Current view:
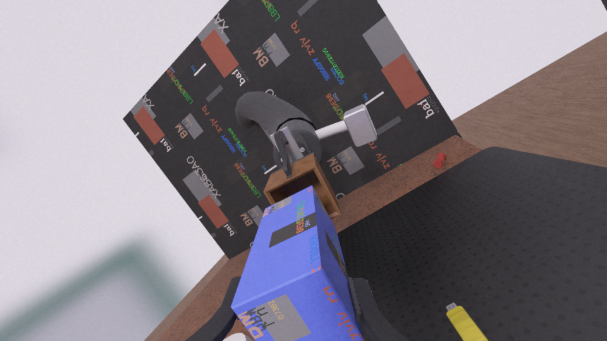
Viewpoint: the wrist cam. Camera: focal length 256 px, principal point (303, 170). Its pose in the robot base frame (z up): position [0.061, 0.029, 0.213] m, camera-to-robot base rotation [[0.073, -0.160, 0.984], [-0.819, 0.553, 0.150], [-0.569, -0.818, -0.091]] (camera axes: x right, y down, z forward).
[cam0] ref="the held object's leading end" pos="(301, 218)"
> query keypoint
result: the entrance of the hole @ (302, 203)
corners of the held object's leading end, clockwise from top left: (266, 208), (311, 186), (334, 227), (290, 248)
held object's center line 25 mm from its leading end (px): (300, 236)
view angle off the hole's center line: 22.6 deg
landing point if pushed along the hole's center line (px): (301, 204)
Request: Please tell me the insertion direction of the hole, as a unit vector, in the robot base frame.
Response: [0.99, 0.00, 0.13]
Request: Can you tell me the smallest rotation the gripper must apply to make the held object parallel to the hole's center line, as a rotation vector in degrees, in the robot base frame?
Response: [0, 0, 0]
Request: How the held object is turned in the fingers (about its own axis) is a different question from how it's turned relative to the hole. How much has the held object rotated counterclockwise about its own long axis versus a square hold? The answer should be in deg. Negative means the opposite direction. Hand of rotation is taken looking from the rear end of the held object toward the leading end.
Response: 28.8
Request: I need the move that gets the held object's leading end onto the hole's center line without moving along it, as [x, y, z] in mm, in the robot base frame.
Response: [0.0, -1.5, -0.2]
